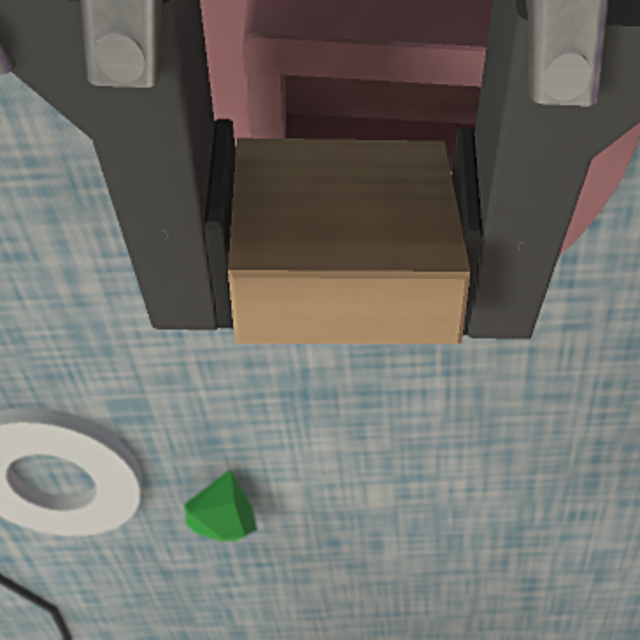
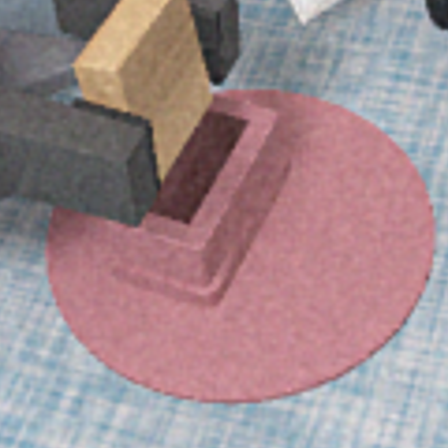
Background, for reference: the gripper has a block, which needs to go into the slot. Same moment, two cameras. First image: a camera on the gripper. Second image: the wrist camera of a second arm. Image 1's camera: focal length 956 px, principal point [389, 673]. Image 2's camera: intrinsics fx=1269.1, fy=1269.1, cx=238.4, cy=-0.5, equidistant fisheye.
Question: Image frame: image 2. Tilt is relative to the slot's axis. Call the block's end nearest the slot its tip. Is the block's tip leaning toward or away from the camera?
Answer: It's leaning toward the camera.

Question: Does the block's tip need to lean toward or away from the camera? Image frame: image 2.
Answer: It needs to lean away from the camera.

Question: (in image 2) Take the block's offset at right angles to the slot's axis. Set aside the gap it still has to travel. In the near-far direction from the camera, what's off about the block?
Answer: It's too near the camera.

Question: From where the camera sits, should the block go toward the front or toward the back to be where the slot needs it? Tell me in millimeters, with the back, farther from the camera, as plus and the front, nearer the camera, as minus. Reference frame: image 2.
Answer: +5 mm

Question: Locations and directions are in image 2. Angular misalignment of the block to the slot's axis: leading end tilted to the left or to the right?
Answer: Right

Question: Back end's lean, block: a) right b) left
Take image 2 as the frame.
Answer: b

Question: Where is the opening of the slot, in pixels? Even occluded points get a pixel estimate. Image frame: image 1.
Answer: [388, 126]

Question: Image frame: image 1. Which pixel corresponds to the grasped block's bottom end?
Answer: [341, 173]

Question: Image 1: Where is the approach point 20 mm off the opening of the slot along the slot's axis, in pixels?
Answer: [391, 215]

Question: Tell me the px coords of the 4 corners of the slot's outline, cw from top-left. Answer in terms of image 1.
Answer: [280, 74], [501, 87], [487, 174], [283, 163]

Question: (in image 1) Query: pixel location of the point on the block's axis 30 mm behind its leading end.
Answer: [349, 301]

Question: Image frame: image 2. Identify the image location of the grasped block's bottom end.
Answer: [165, 141]

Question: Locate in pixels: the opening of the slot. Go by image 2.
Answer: [193, 163]

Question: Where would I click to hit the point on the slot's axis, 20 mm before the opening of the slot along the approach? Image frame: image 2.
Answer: [183, 99]

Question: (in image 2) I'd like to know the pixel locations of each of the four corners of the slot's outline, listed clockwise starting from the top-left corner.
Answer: [197, 106], [250, 120], [189, 225], [134, 207]

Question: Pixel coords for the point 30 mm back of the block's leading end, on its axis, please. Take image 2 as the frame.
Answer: [130, 27]

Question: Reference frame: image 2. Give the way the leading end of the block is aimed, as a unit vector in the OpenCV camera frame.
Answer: [0.18, 0.79, 0.59]

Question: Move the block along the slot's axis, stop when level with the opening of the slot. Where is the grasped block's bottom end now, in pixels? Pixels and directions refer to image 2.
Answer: [173, 184]

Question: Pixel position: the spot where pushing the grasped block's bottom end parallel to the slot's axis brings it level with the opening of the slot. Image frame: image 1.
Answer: [341, 113]

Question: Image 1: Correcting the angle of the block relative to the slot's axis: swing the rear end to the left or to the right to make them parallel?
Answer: Left

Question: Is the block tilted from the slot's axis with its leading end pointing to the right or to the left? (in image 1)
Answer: Left
